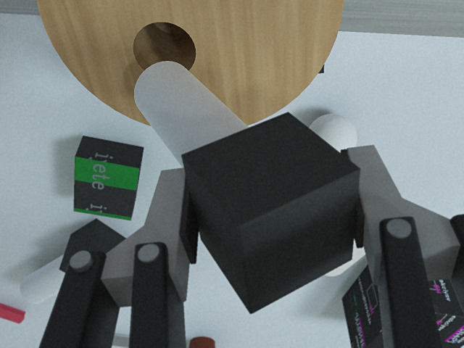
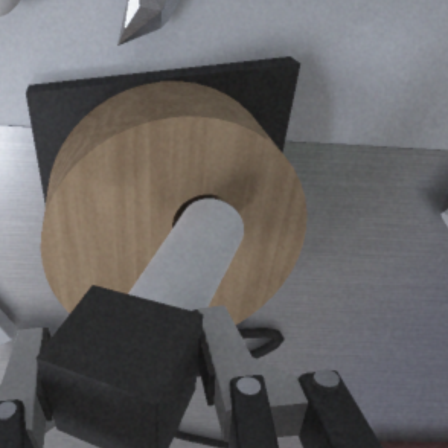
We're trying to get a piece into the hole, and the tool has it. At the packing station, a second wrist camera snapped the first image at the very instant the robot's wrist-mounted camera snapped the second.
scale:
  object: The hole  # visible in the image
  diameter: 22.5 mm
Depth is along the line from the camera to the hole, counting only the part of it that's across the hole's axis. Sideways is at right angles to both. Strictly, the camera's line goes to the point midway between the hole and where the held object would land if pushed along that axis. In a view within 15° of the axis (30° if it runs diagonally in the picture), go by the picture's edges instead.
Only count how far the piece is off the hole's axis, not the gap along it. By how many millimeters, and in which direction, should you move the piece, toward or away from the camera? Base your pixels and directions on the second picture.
6.2 mm away from the camera

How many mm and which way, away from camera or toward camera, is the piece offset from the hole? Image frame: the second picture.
6.2 mm toward the camera.

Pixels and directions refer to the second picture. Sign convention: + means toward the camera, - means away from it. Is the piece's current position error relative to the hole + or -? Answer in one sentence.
The error is +.

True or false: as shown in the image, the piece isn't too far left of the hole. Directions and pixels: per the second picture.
True

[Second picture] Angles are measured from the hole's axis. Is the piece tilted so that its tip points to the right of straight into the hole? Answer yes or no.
yes

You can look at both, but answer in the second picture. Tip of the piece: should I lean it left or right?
Left.

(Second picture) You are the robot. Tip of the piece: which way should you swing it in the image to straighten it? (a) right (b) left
b
